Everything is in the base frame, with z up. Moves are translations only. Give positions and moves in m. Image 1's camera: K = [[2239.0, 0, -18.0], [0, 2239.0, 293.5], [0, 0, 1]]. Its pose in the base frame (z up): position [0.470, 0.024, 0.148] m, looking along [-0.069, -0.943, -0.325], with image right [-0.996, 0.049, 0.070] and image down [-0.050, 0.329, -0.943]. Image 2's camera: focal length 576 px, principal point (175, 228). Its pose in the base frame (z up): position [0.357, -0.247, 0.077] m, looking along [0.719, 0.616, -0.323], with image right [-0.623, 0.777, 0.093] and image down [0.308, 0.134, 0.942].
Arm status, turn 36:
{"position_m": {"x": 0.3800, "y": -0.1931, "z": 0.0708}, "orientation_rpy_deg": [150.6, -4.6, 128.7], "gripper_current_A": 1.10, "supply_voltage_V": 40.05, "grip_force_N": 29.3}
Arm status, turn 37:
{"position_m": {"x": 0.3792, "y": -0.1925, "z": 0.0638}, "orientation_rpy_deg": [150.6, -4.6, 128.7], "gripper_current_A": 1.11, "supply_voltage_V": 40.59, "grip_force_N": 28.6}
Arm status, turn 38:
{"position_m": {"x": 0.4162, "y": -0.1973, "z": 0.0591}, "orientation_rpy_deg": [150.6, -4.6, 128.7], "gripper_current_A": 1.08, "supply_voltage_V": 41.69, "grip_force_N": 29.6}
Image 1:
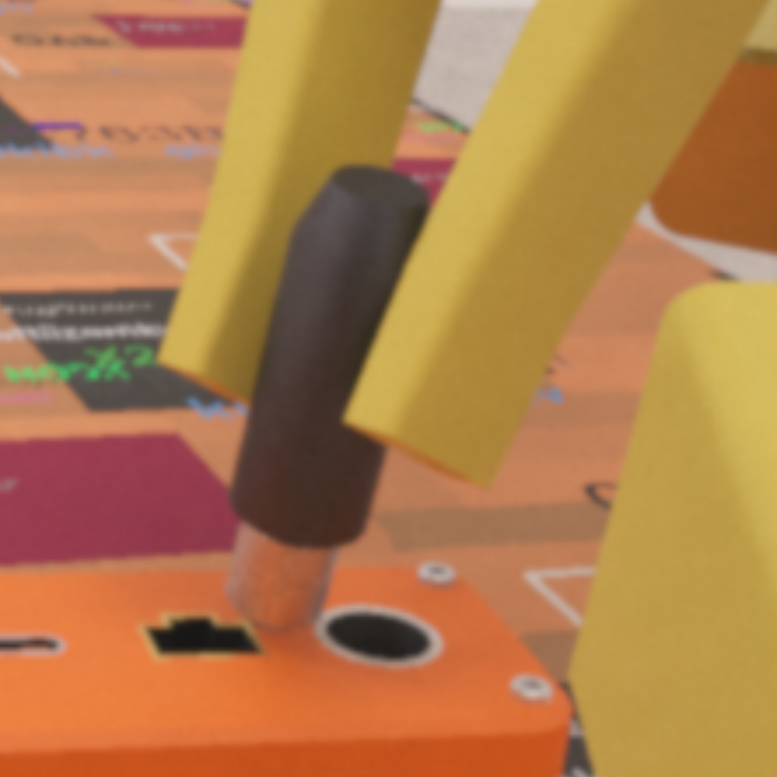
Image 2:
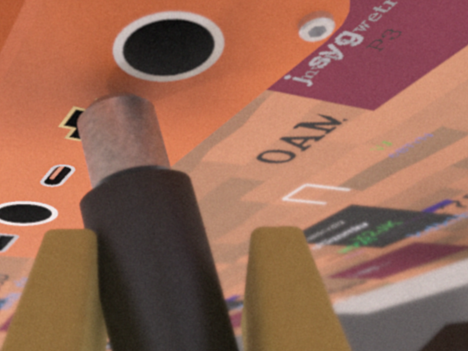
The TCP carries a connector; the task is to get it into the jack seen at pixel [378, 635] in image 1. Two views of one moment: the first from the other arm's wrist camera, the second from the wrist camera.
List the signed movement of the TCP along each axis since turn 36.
{"x": 0.0362, "y": -0.0042, "z": -0.0117}
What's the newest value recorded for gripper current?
1.08 A
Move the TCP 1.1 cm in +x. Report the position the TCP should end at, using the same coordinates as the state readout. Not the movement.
{"x": 0.4272, "y": -0.1973, "z": 0.0591}
